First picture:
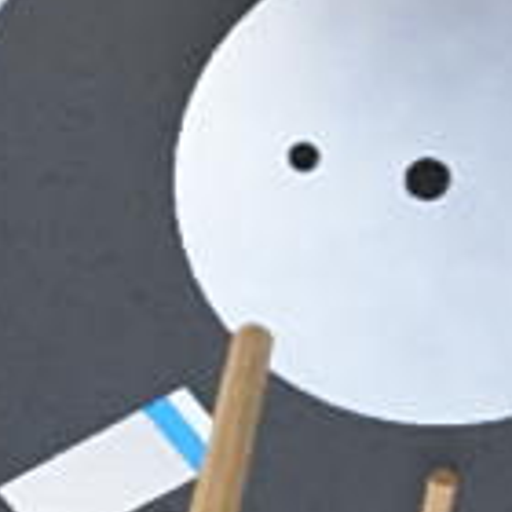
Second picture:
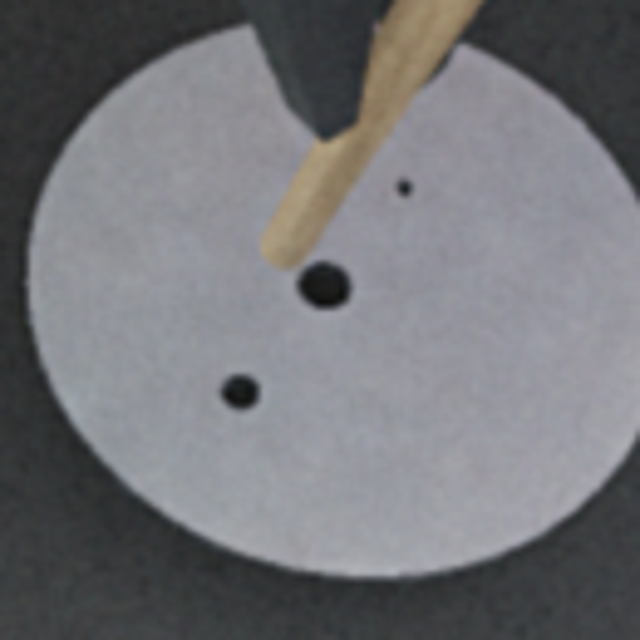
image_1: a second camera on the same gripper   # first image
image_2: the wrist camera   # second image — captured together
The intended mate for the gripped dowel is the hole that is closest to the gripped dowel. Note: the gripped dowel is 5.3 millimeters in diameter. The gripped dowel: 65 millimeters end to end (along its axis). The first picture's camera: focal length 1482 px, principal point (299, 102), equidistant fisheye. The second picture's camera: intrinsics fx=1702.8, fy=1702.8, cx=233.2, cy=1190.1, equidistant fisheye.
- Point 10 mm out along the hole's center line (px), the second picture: (246, 364)
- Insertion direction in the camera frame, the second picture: [-0.07, -0.09, 0.99]
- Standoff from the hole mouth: 53.6 mm
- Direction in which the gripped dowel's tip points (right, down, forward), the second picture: [-0.16, -0.20, 0.97]
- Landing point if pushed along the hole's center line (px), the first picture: (280, 168)
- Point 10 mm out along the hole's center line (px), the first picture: (300, 183)
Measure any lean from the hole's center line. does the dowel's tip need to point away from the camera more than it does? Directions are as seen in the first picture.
yes
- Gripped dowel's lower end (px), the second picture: (285, 246)
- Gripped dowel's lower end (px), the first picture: (253, 338)
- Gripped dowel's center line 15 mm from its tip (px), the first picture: (236, 414)
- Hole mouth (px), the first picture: (303, 157)
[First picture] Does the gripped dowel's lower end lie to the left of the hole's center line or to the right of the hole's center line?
Left
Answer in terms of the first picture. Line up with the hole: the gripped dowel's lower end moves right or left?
Right
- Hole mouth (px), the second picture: (240, 392)
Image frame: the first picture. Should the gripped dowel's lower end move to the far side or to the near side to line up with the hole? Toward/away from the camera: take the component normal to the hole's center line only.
Near side
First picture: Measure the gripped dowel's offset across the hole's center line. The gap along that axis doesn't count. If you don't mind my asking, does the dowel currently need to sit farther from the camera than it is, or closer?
closer
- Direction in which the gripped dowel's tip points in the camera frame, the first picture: [0.11, -0.48, 0.87]
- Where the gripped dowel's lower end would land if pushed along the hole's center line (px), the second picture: (243, 421)
